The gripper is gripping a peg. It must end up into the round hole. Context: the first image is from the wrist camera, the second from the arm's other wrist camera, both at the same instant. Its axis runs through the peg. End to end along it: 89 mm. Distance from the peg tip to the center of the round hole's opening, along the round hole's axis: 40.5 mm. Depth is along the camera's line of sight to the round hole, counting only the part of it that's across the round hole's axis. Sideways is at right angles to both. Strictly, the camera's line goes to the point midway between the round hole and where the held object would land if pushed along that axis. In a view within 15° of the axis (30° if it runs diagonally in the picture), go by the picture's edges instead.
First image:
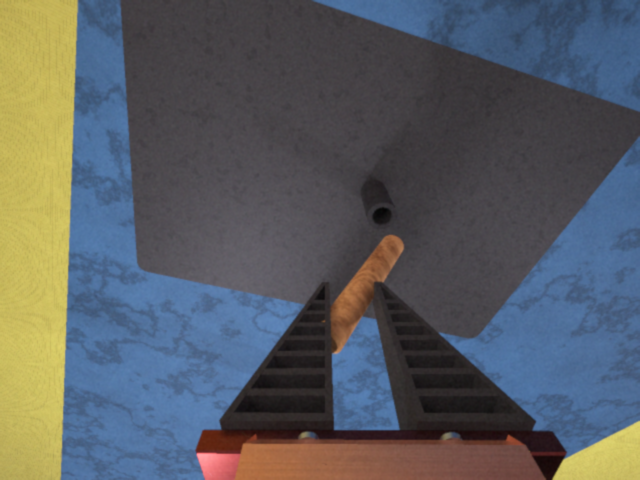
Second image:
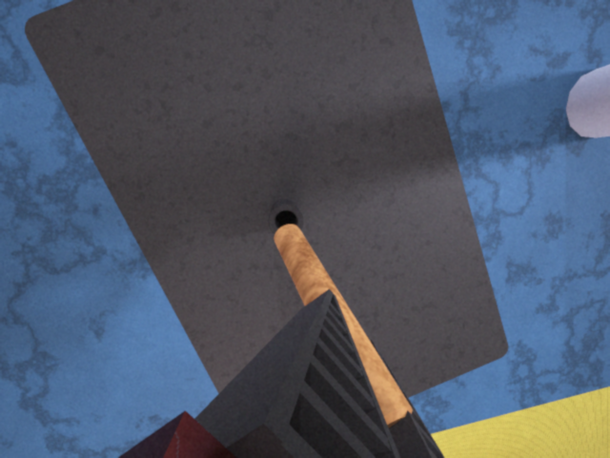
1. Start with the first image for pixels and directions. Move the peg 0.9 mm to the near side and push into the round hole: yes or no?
No. That move goes the wrong way. Swing the peg's rear end 26° right and 14° to the far side, pivoting on its tip. Move the peg 0.9 mm to the far side. Then slide it straight in.
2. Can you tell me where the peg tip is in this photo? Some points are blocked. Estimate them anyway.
(393, 244)
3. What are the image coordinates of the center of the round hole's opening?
(382, 216)
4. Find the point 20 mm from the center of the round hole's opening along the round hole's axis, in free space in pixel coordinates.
(387, 229)
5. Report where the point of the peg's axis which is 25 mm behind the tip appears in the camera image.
(379, 263)
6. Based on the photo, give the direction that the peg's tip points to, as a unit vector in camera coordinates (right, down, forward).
[0.49, -0.43, 0.75]
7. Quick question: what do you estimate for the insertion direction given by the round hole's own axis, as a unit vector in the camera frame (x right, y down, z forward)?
[0.01, -0.52, 0.85]
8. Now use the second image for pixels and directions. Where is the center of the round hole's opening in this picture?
(286, 221)
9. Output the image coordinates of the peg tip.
(286, 234)
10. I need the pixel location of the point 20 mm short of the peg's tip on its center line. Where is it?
(300, 259)
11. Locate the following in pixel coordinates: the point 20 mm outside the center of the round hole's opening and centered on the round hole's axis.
(287, 226)
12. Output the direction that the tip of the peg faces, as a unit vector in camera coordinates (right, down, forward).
[-0.35, -0.54, 0.77]
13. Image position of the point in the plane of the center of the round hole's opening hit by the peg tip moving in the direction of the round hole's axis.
(284, 222)
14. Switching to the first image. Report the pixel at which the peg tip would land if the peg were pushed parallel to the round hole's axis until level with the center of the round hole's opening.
(382, 215)
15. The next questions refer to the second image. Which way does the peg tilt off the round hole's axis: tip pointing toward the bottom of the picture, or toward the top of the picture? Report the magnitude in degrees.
24° up
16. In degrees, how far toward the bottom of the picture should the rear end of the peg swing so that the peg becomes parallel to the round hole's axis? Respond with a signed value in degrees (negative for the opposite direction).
-24
